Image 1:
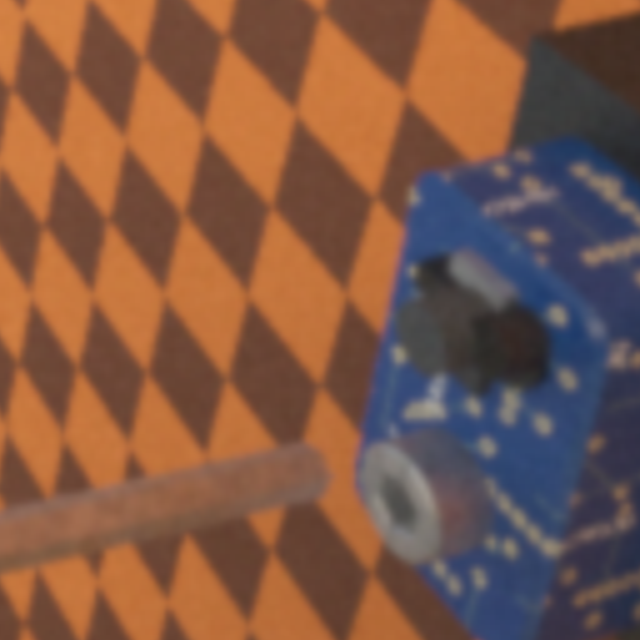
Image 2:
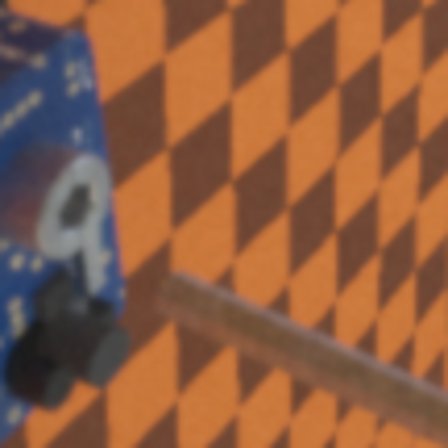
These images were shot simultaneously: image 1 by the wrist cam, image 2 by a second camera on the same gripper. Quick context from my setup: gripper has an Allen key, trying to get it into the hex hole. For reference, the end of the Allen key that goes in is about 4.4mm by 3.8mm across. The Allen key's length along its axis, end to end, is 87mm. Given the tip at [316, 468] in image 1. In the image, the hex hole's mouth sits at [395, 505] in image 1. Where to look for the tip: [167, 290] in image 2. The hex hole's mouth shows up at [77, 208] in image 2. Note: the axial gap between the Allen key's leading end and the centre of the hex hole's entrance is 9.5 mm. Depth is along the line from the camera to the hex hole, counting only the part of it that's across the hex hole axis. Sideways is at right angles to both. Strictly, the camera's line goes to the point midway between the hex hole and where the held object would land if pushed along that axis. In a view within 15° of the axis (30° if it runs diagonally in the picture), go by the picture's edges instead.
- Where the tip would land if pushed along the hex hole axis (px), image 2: [88, 261]
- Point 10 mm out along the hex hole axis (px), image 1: [301, 536]

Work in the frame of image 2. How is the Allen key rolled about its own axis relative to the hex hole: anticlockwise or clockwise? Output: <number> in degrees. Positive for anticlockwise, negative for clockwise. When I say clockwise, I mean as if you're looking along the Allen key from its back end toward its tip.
-3

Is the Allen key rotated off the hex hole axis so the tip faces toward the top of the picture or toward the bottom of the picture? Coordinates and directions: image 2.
Up

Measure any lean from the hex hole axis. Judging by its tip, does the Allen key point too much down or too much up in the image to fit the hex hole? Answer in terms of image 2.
up

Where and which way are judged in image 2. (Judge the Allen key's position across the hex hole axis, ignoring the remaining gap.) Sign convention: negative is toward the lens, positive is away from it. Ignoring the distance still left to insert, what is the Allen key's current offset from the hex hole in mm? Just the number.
5.6

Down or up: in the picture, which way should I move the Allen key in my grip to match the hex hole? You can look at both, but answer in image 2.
up

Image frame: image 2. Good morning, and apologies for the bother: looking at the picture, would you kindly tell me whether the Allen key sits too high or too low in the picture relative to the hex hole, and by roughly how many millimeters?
Too low, by 4.2 mm

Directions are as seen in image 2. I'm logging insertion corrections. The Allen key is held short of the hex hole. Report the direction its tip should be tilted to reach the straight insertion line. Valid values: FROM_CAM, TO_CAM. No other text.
FROM_CAM
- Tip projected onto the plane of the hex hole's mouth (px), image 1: [406, 439]
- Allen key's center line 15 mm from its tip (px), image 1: [168, 503]
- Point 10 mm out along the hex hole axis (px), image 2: [162, 237]
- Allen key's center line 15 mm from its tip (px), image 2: [298, 350]
